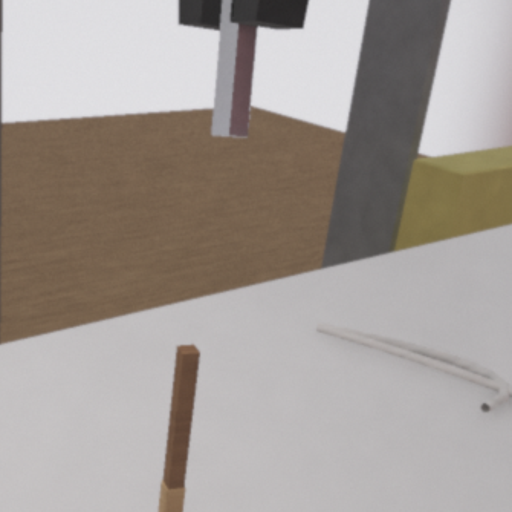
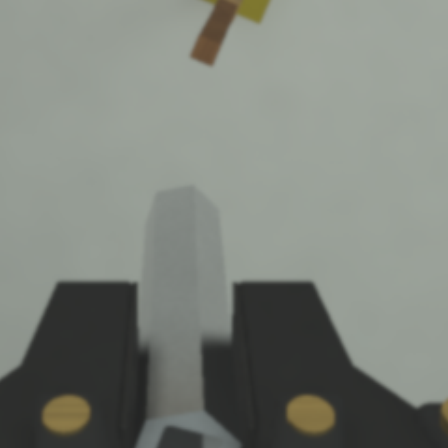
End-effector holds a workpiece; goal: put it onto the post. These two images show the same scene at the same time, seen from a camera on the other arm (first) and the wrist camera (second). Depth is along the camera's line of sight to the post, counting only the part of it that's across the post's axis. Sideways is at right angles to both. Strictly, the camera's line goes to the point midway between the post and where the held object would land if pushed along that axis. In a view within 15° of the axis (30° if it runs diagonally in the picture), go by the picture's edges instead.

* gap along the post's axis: 68.8 mm
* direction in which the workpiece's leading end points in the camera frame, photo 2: [0.00, -0.31, 0.95]
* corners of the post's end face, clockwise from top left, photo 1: (176, 345), (194, 344), (200, 352), (182, 354)
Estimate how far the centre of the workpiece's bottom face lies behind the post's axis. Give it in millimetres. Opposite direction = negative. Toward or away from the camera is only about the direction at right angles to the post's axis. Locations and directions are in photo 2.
9.4
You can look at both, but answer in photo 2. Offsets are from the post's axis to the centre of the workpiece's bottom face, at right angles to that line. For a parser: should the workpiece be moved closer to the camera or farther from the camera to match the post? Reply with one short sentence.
It should be moved closer to the camera.
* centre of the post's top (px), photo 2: (205, 51)
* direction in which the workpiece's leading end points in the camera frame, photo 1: [-0.06, 0.97, 0.25]
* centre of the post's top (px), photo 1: (188, 349)
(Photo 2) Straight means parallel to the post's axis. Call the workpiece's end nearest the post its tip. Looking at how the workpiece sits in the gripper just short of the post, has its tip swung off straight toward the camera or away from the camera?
Its tip has swung 2.8° toward the camera.
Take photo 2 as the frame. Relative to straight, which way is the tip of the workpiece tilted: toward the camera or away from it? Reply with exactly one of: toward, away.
toward
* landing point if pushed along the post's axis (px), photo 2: (221, 96)
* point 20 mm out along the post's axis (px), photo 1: (194, 293)
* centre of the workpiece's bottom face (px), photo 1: (229, 136)
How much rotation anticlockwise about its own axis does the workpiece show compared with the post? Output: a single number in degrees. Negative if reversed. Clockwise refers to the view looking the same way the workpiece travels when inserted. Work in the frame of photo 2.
3.6
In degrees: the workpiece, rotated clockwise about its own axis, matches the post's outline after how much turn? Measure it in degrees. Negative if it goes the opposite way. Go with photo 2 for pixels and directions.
3.6
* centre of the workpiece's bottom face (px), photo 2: (182, 215)
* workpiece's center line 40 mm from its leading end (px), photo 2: (184, 391)
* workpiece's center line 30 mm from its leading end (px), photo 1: (238, 33)
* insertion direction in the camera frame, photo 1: [-0.08, 0.90, 0.42]
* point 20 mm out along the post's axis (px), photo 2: (195, 72)
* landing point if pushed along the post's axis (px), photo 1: (205, 336)
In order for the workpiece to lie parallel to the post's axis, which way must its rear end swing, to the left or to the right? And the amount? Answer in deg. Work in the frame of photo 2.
left, 10.3°
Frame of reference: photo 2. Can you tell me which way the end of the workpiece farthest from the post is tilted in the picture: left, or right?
Right
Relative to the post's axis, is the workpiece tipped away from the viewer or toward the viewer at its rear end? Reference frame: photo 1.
away
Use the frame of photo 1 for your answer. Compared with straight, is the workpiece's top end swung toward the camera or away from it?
The top end is swung away from the camera.
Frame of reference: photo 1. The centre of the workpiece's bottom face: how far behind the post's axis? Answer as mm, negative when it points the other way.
11.2
